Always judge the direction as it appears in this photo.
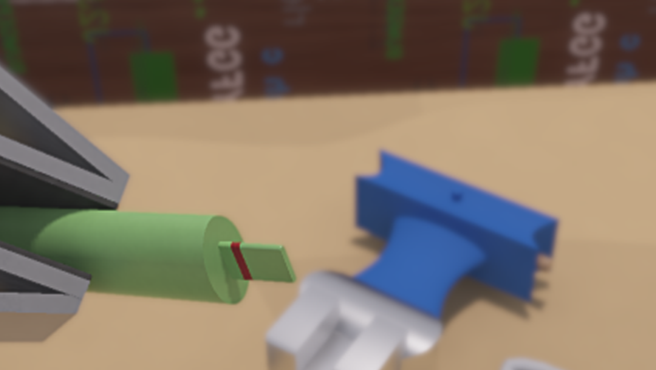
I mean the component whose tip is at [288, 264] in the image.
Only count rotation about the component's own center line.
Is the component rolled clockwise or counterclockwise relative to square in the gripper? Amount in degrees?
Clockwise, 24°

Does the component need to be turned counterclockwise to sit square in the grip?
Yes
